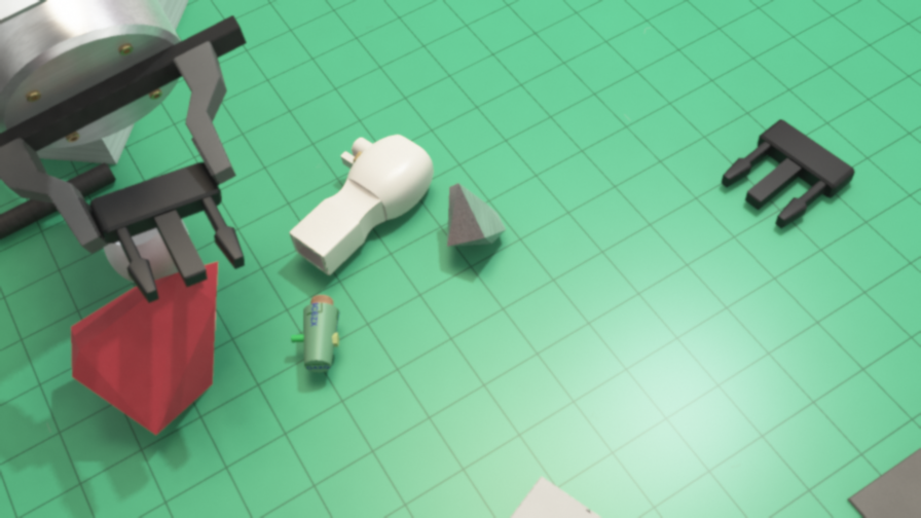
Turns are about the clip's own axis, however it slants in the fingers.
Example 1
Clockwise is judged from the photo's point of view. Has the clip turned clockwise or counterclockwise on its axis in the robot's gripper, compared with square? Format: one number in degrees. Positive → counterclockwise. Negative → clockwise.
-15

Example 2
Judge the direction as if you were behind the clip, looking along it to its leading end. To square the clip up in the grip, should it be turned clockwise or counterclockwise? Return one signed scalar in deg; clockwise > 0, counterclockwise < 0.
15

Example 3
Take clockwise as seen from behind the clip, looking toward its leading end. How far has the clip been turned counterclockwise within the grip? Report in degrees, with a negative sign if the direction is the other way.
15
